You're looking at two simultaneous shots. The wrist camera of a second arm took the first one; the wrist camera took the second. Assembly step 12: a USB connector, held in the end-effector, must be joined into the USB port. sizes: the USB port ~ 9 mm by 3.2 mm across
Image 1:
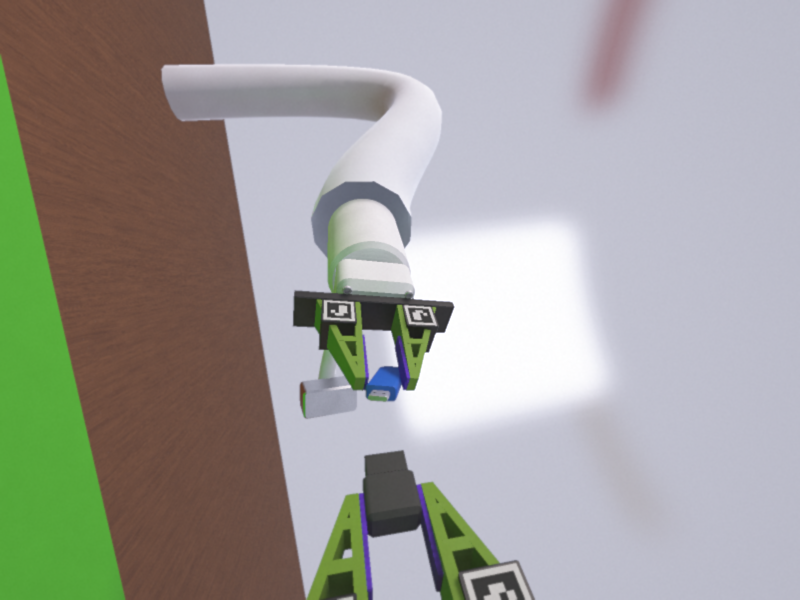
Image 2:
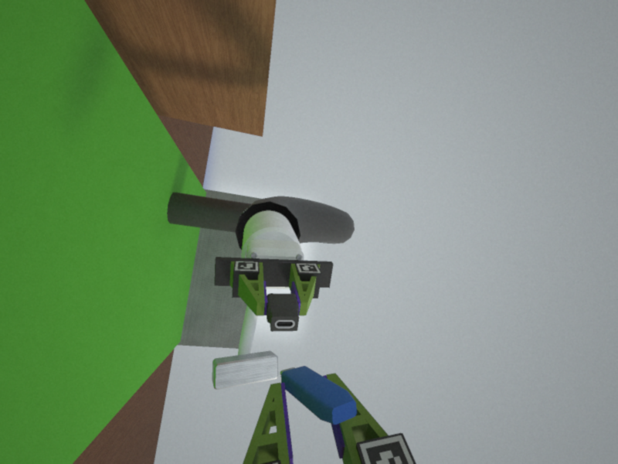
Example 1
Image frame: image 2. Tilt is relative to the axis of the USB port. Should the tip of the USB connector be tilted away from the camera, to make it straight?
No
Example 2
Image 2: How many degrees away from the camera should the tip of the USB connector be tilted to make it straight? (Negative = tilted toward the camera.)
-21°
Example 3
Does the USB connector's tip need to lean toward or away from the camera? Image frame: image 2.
It needs to lean toward the camera.
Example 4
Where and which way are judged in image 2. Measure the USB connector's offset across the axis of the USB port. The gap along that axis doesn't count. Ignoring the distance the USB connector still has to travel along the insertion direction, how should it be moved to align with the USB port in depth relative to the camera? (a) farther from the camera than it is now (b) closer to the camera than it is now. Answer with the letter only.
b
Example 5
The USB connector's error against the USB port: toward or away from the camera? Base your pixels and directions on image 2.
Away
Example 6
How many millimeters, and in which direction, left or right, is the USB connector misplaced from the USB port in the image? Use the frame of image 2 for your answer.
2.7 mm, left
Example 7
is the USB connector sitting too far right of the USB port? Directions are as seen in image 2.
no
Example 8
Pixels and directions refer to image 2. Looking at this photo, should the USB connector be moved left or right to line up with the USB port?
It should be moved right.
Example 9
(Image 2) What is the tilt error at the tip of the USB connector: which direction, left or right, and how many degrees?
Left, 22°
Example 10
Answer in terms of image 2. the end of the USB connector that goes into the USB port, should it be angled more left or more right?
right
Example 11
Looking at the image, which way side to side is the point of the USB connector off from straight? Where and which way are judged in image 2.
Left
